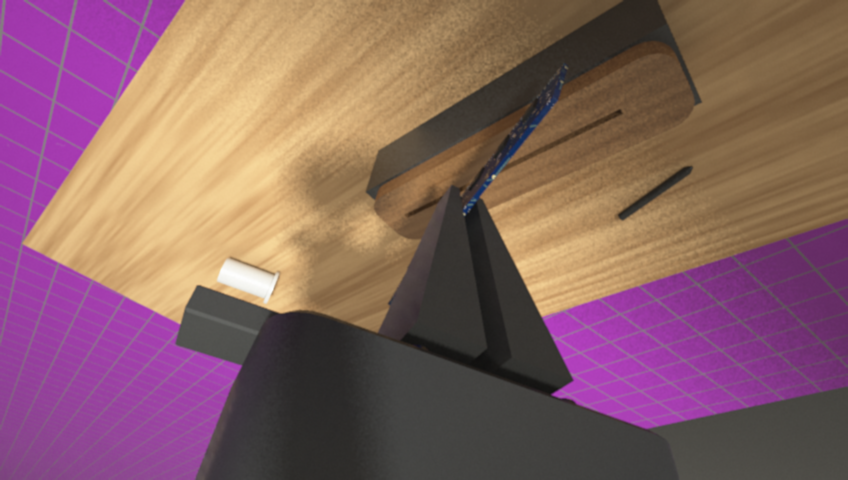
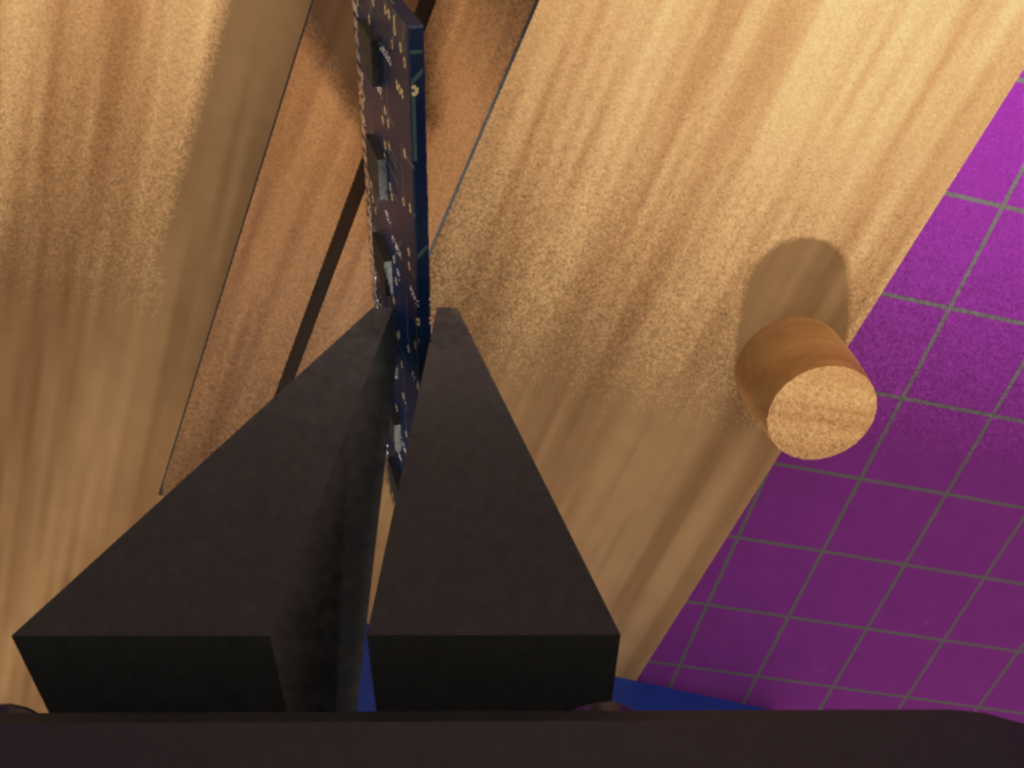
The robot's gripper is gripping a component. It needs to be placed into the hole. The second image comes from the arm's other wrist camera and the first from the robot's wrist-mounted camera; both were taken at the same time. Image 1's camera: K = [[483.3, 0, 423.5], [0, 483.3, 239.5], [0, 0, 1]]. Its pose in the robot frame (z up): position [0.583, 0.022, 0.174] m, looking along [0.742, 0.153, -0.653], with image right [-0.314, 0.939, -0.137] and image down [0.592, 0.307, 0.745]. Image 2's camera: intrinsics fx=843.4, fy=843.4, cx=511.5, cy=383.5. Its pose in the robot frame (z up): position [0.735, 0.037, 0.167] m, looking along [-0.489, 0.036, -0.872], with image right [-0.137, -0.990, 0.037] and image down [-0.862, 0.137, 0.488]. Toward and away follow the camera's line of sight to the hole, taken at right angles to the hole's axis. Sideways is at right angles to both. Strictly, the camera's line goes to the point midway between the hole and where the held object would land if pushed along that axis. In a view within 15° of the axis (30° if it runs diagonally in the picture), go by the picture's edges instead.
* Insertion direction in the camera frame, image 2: [-0.04, -0.49, 0.87]
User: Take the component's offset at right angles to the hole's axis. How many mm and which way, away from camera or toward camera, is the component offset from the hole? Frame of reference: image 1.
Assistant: 4.3 mm toward the camera.
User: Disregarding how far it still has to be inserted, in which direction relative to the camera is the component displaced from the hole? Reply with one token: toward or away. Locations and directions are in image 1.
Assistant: toward
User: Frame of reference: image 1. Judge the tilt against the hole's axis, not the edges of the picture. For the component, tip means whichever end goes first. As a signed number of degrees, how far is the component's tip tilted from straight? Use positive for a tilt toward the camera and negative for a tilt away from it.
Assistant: -15°
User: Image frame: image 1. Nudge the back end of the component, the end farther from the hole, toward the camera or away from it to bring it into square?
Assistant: Away from it
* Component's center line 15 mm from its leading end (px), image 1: [471, 192]
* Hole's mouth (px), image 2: [334, 251]
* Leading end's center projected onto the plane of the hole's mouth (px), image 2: [380, 255]
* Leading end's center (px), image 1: [481, 173]
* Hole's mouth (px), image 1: [498, 171]
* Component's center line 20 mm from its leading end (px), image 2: [402, 339]
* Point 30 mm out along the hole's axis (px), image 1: [495, 231]
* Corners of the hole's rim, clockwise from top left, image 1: [406, 213], [615, 111], [618, 116], [410, 216]
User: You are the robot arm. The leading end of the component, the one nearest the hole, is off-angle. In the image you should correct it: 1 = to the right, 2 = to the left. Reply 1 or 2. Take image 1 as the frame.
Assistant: 2
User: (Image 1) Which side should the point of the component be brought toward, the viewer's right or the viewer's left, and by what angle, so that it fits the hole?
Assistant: The viewer's left, 10°
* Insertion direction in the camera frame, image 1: [0.14, -0.75, 0.65]
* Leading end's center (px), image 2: [376, 270]
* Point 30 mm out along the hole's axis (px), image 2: [301, 331]
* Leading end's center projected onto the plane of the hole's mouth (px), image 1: [482, 161]
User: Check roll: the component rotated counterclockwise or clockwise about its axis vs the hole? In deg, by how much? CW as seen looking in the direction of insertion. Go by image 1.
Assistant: 24° counterclockwise
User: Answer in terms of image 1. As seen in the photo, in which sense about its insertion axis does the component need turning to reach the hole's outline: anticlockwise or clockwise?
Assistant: clockwise
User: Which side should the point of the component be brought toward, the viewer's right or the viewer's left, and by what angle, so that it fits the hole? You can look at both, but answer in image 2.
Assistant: The viewer's right, 18°
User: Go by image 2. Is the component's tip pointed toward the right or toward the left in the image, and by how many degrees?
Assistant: Toward the left, 18°
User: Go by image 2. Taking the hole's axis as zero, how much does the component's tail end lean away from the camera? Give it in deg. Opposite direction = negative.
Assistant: 2
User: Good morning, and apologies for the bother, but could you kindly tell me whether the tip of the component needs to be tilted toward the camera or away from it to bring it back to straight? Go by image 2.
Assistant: Away
